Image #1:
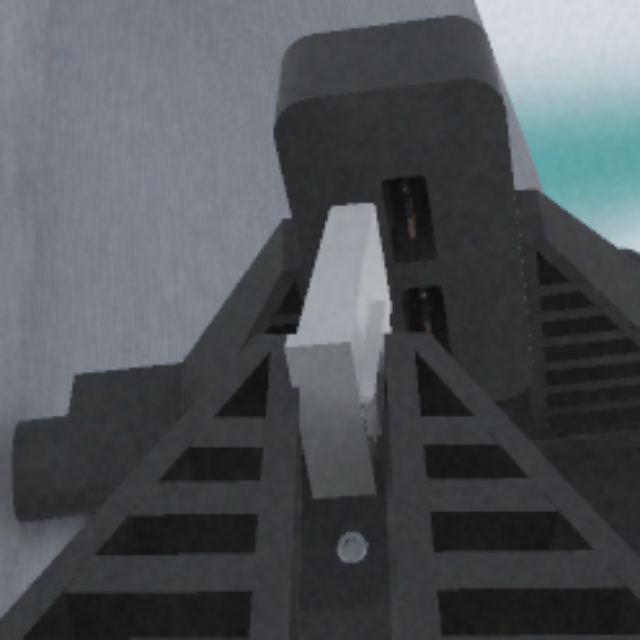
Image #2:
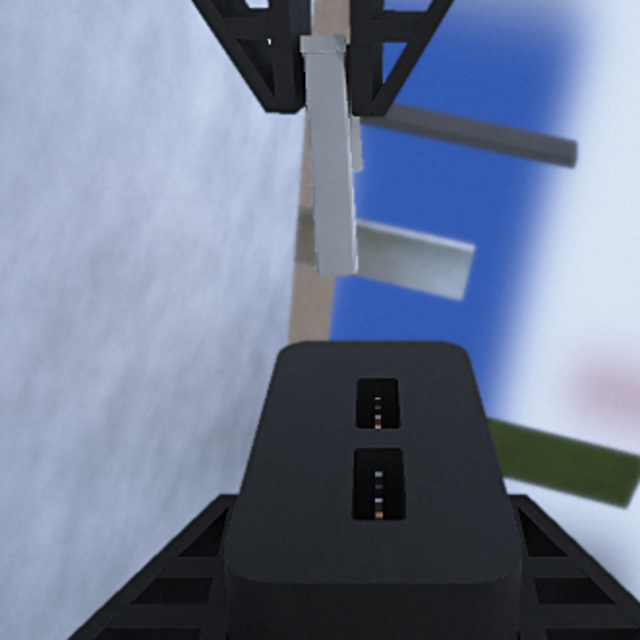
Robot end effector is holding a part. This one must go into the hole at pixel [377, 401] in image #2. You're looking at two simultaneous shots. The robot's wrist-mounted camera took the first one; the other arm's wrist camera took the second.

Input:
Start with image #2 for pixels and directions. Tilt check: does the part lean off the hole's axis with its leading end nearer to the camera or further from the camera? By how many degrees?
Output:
14° nearer
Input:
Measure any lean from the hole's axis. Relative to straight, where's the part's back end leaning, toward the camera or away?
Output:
It's leaning away from the camera.
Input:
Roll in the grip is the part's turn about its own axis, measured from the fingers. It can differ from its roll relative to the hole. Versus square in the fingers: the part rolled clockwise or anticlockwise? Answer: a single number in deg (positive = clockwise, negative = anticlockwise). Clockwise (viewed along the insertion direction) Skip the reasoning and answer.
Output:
-9
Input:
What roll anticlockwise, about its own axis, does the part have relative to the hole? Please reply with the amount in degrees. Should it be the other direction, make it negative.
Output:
+1
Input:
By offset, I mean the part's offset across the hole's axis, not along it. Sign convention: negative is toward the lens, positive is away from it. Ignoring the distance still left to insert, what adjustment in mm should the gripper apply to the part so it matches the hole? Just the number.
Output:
-7.8
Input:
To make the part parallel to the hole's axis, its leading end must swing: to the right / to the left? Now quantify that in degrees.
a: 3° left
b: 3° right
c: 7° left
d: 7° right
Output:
a
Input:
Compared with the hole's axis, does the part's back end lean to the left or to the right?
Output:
left
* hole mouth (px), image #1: (409,220)
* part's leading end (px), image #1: (361,257)
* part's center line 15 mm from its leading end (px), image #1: (348,328)
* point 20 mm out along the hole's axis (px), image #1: (418,336)
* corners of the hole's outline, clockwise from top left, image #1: (380,179), (425,174), (437,259), (394,264)
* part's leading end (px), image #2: (338,272)
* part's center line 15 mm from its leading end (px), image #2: (332,159)
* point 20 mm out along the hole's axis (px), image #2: (378,253)
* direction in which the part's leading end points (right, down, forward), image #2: [0.06, 1.00, 0.05]
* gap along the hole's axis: 15.0 mm
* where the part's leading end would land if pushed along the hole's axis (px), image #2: (340,375)
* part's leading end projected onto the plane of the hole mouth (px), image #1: (360,176)
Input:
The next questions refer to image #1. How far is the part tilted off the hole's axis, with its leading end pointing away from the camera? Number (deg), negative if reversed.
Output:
+14
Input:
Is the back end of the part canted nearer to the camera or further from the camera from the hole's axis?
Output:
nearer
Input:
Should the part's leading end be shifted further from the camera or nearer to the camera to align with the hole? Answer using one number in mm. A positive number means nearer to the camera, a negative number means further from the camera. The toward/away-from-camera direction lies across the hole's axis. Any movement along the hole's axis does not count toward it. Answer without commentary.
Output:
-7.1
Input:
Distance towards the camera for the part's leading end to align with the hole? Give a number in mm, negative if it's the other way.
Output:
-7.1
